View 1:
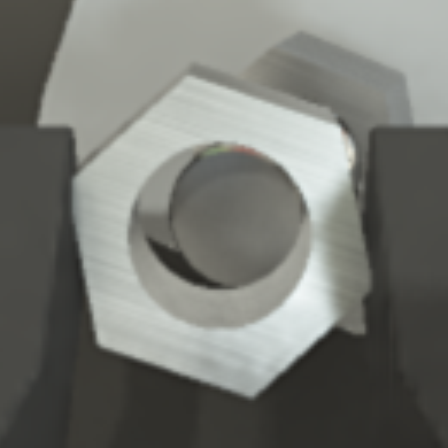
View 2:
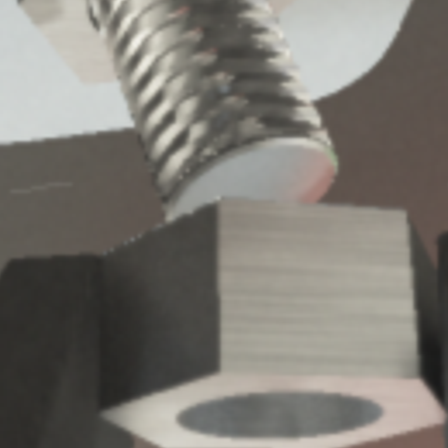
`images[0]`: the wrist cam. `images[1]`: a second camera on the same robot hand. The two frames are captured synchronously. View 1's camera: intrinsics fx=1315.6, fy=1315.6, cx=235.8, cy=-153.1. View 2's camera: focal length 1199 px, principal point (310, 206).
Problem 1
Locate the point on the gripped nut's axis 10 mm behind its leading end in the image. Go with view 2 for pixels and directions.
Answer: (279, 374)
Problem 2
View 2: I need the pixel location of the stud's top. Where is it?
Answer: (254, 195)
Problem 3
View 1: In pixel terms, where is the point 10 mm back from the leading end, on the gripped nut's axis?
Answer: (220, 226)
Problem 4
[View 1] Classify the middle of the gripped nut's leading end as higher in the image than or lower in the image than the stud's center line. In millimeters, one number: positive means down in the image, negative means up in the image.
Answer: -2.8
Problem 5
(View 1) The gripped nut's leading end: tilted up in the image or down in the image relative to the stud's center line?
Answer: Down
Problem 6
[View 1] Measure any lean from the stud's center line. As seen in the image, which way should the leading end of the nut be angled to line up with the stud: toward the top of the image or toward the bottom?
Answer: top
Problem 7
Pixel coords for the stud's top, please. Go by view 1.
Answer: (235, 219)
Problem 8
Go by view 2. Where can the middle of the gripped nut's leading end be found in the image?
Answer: (275, 260)
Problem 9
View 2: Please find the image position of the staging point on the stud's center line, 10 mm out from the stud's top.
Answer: (293, 296)
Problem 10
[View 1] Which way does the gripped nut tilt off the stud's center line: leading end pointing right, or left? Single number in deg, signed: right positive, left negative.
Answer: -18
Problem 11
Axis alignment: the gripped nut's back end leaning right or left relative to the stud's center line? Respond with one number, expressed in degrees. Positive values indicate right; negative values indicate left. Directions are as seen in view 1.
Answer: 18
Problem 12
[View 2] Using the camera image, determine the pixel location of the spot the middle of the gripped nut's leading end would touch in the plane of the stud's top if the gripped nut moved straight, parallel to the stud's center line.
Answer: (256, 211)
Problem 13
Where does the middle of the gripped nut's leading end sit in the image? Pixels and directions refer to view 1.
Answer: (221, 205)
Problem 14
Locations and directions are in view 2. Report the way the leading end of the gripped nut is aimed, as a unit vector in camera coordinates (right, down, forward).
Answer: [-0.04, -0.92, 0.39]
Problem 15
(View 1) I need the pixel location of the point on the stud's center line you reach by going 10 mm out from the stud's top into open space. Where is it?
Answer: (204, 247)
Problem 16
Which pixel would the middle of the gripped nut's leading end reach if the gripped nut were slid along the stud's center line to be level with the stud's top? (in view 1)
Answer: (236, 192)
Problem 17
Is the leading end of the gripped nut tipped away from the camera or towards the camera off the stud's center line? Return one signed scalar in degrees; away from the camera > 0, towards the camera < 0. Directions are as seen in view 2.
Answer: -4
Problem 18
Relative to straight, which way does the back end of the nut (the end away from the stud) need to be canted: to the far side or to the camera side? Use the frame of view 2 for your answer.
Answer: Camera side
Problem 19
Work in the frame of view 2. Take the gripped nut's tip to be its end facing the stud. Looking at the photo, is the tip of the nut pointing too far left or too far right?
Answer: It's pointing too far right.
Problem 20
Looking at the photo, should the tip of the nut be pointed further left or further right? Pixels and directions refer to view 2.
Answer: It should be pointed further left.
